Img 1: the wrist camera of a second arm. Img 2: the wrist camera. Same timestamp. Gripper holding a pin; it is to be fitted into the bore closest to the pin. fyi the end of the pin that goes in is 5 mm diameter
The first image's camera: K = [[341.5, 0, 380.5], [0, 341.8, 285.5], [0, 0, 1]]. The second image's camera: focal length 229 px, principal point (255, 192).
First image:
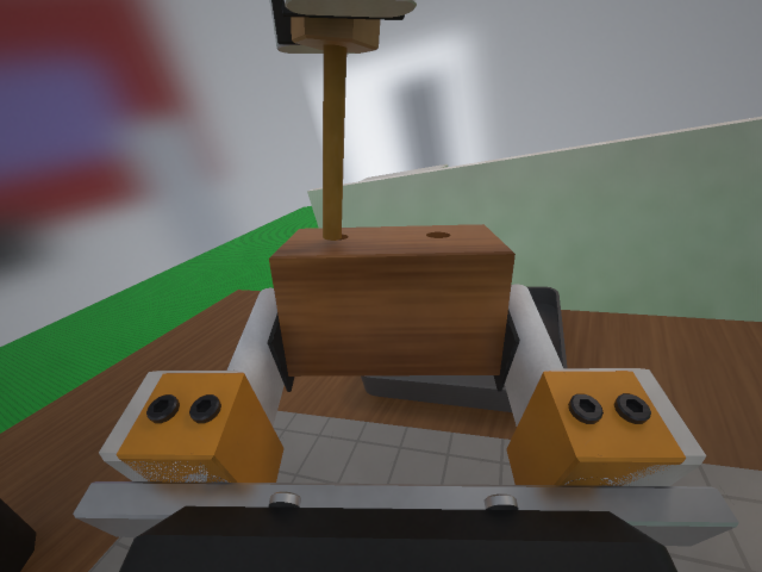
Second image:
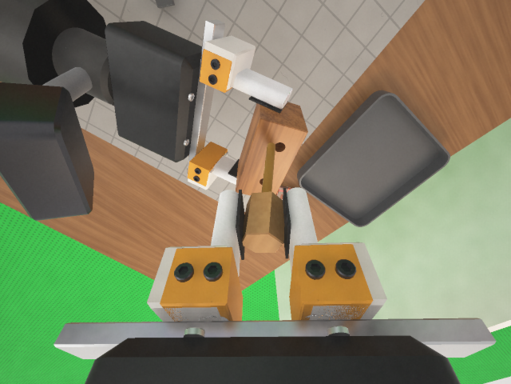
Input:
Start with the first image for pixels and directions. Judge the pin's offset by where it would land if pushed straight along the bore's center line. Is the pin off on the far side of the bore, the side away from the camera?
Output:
No
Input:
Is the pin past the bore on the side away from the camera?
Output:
No
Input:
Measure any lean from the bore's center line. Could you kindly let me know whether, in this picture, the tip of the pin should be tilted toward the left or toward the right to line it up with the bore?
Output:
The tip should be tilted toward the right.
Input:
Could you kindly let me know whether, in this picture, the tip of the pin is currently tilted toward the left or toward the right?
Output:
The tip is tilted toward the left.
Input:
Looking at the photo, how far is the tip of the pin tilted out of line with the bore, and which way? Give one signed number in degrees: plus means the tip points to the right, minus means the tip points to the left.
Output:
-6°
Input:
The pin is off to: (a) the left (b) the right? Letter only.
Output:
a
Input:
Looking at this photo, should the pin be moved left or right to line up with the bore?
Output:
It should be moved right.
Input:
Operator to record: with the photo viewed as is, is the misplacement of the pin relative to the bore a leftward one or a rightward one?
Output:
Leftward
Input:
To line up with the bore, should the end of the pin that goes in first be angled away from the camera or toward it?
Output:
toward
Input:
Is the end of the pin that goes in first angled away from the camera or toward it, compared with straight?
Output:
away
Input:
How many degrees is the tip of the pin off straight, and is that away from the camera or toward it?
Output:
5°, away from the camera
